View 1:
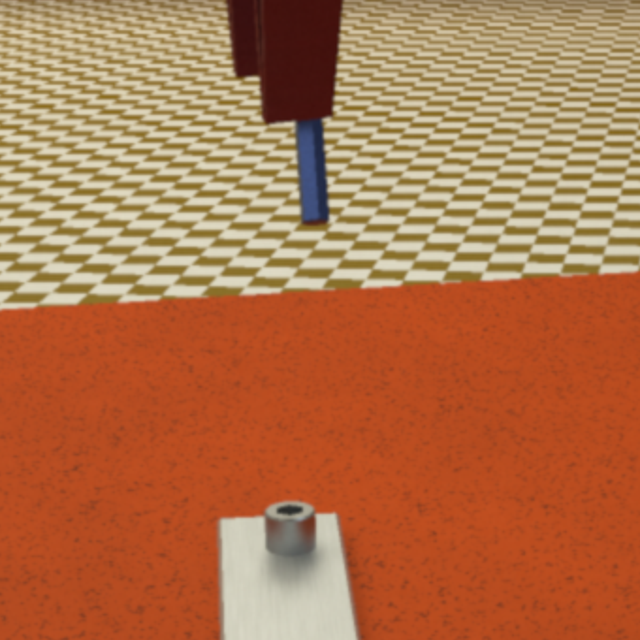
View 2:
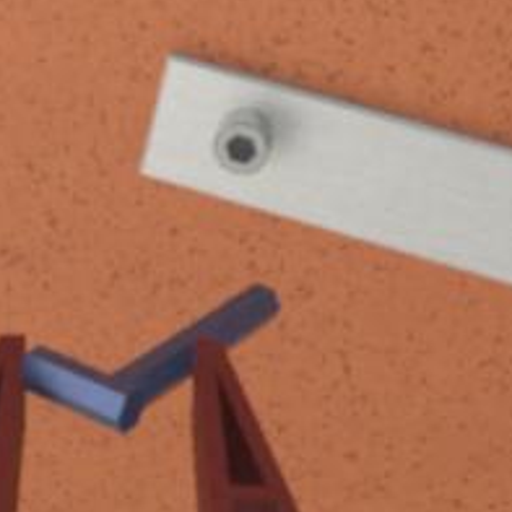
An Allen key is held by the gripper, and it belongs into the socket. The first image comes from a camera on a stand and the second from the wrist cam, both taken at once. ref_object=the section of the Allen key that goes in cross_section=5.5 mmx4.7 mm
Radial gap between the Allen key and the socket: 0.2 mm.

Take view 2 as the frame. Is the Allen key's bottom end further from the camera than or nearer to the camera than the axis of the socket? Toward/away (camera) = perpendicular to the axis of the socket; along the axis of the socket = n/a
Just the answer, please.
Nearer
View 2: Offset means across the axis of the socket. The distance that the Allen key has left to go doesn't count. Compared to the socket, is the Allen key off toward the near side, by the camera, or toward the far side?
Toward the near side, 6.3 mm.
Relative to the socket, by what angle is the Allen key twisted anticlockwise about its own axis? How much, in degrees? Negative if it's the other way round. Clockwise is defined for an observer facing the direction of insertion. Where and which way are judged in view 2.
11
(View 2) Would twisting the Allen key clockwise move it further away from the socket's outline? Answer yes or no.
No
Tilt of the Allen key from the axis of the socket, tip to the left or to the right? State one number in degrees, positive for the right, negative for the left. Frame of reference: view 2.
25
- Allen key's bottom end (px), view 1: [315, 223]
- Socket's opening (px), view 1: [289, 510]
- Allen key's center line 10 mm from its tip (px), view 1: [311, 169]
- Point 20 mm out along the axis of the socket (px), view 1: [286, 412]
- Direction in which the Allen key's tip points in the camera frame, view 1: [0.07, 0.99, -0.11]
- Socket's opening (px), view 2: [241, 149]
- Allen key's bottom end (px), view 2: [264, 301]
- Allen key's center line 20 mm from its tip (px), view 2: [181, 356]
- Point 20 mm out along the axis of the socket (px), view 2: [226, 198]
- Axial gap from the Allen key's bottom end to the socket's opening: 59.1 mm
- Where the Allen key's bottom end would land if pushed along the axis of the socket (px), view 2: [299, 131]
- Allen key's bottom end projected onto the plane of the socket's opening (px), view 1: [325, 525]
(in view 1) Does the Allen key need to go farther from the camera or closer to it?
Farther from the camera, by 8.6 mm.
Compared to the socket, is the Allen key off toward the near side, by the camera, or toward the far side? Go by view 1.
Toward the near side, 8.6 mm.
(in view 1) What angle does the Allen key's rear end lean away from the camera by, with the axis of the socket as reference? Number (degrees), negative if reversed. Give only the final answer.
25
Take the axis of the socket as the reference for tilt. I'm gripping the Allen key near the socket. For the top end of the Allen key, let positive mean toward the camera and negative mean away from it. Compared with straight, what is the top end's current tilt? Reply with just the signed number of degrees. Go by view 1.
-25
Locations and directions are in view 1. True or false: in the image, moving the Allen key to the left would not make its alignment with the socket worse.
True
